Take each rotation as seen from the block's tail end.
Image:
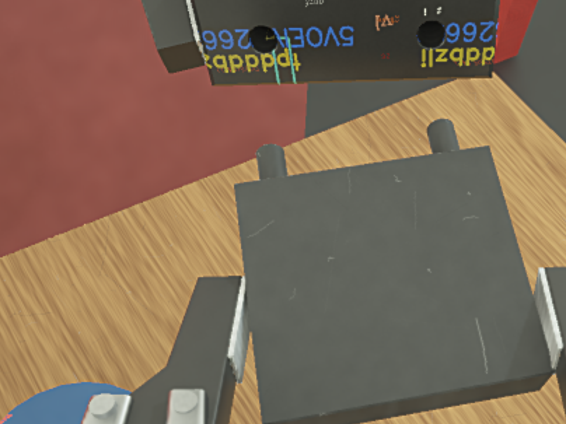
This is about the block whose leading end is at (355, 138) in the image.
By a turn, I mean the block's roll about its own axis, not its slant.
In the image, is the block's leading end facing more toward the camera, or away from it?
away
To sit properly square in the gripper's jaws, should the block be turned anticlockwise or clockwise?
anticlockwise
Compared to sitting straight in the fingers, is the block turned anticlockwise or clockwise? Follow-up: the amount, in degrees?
1.5 degrees clockwise
